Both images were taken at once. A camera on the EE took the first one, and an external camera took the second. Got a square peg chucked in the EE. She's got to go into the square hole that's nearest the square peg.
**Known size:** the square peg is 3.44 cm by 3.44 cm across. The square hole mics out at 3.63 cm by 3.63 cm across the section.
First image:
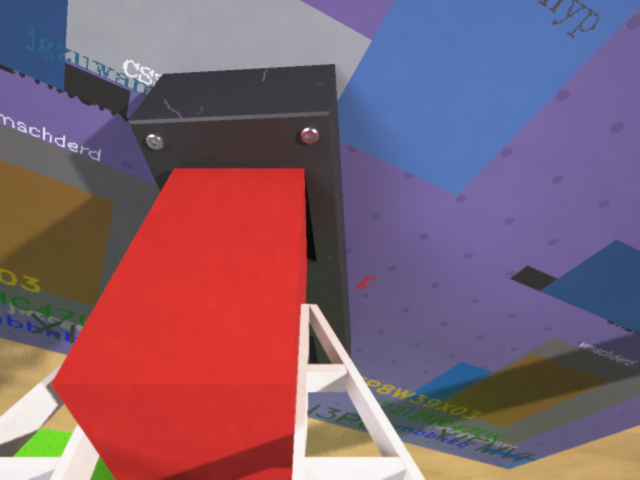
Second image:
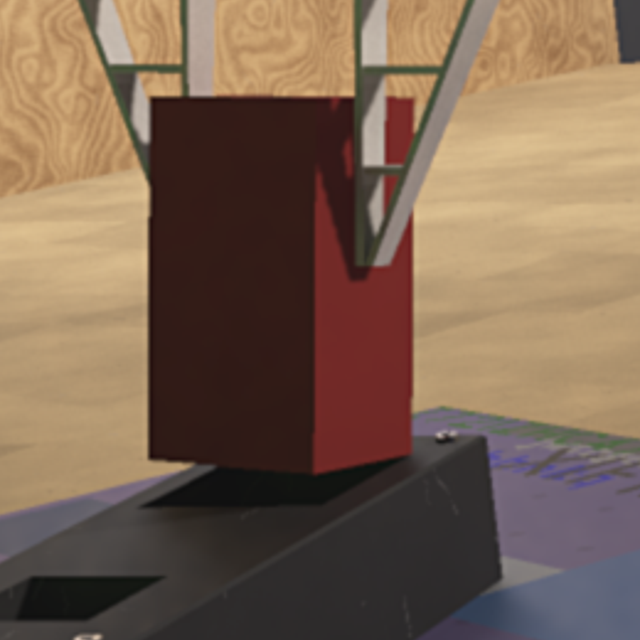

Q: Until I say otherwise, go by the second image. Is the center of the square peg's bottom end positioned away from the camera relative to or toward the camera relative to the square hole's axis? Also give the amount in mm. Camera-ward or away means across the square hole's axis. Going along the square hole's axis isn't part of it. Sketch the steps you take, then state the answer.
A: The second image: tip at [281, 456], square hole at [274, 481]
The first image: tip at [246, 221], square hole at [251, 223]
Let g be the gap along the axis, d the offset away from the second image's camera, and s the offset to the right in the second image
s ≈ 1.7 mm
In the second image it looks 4.2 mm out along the axis: 0.98 g + 0.21 d = 4.2
In the first image it looks -1.6 mm across the axis (right is positive): -0.77 d + 0.64 s = -1.6
Solving: g = 3.5 mm, d = 3.5 mm
Final answer: Away, 3.5 mm
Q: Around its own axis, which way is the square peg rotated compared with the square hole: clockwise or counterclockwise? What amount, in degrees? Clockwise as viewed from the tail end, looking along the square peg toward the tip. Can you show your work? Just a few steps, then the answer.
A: Across its tip, its midline runs from [200, 450] to [364, 463]
Matched to the square hole, that would run from [196, 451] to [368, 462]
So it's rolled about 5° clockwise
Final answer: Clockwise, 5 deg
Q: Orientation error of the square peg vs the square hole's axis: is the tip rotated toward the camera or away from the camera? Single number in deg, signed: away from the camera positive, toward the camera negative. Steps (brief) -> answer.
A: If it were straight, the square peg would be seen about 78° from end-on
It's seen about 83° from end-on
Its tail end leans 83 - 78 = 5° away from the camera, so its tip points toward the camera
Final answer: -5
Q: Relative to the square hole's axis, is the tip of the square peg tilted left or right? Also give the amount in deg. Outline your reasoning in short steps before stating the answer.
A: Tip at [281, 456]
50 mm back along its center line: [282, 177]
If it were straight, that would be at [247, 181]
The difference has a component of 35.3 px right
At about 5.63 px/mm, that's 35.3 / 5.63 = 6.3 mm
Its tail end leans asin(6.3 / 50) = 7° that way, so its tip points left
Final answer: Left, 7 deg
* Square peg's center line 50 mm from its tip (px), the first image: [210, 369]
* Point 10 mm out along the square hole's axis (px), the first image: [245, 247]
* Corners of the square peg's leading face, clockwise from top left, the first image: [174, 168], [304, 168], [306, 266], [197, 266]
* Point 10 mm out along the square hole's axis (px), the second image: [268, 426]
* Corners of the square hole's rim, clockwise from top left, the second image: [136, 507], [232, 459], [409, 455], [321, 506]
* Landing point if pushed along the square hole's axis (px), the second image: [283, 476]
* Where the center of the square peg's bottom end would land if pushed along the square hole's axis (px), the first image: [248, 213]
